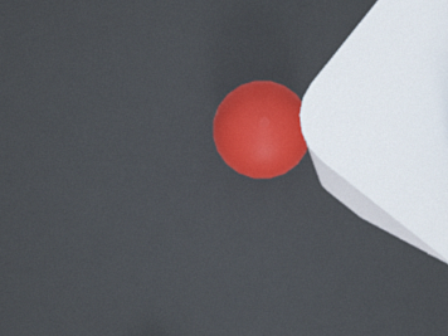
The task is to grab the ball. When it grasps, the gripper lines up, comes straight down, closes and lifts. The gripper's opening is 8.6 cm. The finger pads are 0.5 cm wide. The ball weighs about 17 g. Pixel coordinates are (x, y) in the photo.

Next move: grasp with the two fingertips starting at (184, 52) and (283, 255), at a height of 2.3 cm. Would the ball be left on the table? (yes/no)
yes
